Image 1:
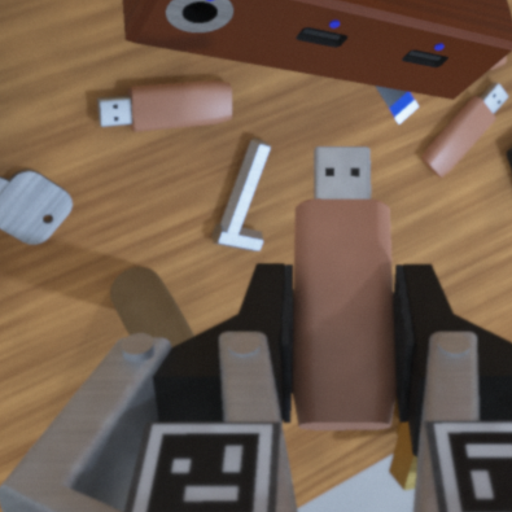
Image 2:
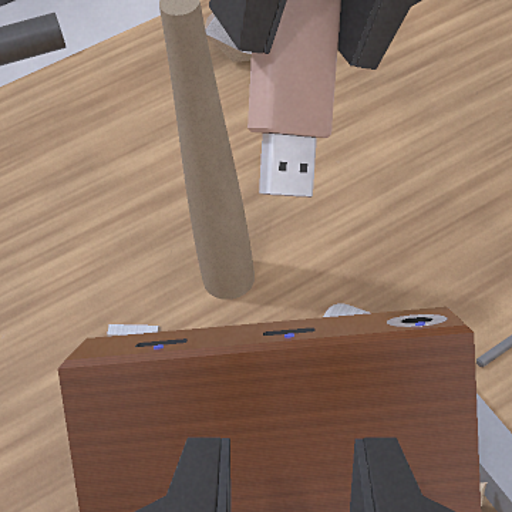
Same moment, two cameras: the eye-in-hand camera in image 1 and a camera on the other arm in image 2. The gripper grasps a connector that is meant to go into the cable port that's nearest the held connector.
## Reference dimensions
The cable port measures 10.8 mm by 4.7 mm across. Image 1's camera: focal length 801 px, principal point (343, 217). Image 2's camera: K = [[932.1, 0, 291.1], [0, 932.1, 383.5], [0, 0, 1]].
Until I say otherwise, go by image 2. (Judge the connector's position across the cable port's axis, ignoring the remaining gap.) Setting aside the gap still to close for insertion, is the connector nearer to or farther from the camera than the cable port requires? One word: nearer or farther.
nearer

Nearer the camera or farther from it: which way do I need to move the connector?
Farther from it.

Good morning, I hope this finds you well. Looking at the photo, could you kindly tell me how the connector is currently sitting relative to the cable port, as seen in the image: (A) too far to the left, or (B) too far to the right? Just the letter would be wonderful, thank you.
B

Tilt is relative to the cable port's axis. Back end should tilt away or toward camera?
toward

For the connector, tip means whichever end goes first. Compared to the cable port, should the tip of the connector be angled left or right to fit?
Right.

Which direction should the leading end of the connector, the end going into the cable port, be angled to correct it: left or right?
right

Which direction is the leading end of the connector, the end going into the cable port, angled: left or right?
left
